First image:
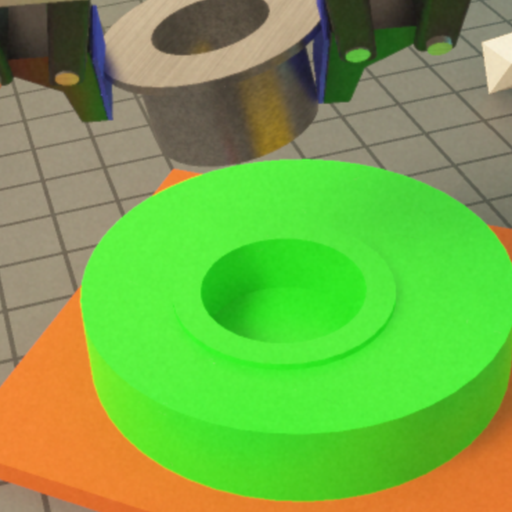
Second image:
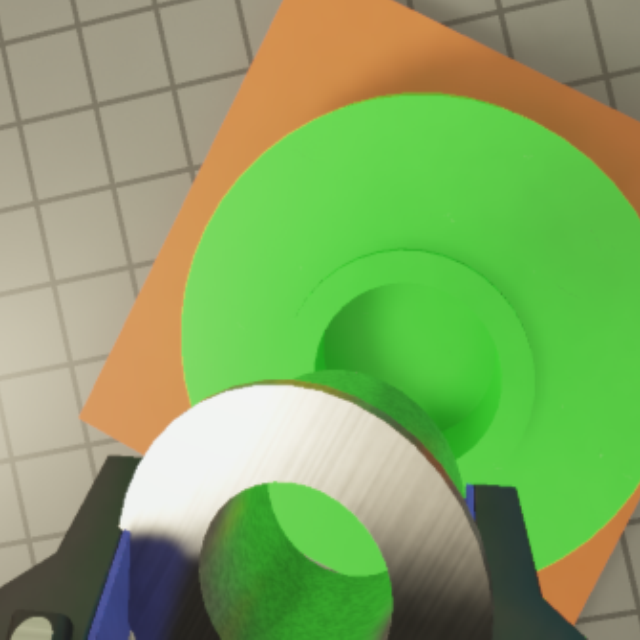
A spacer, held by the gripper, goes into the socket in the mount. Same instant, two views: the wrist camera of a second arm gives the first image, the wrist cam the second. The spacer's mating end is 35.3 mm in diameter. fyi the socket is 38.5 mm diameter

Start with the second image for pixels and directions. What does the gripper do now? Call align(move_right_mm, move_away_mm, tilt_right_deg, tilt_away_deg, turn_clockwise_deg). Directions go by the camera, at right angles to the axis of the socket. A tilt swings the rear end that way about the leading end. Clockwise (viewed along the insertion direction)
align(8.1, -0.2, 11, -1, 0)
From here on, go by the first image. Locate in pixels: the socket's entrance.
(282, 287)
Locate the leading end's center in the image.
(236, 118)
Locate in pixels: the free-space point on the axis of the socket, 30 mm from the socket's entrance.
(278, 181)
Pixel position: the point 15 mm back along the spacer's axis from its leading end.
(219, 57)
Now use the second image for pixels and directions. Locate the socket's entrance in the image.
(406, 376)
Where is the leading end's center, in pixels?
(345, 490)
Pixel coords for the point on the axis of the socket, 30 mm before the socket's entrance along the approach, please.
(403, 445)
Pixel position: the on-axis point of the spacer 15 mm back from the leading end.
(313, 548)
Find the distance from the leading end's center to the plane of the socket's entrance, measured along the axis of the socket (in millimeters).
46
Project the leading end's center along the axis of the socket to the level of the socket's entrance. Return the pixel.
(367, 371)
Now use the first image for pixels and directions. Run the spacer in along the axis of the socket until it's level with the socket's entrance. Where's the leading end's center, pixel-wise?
(247, 288)
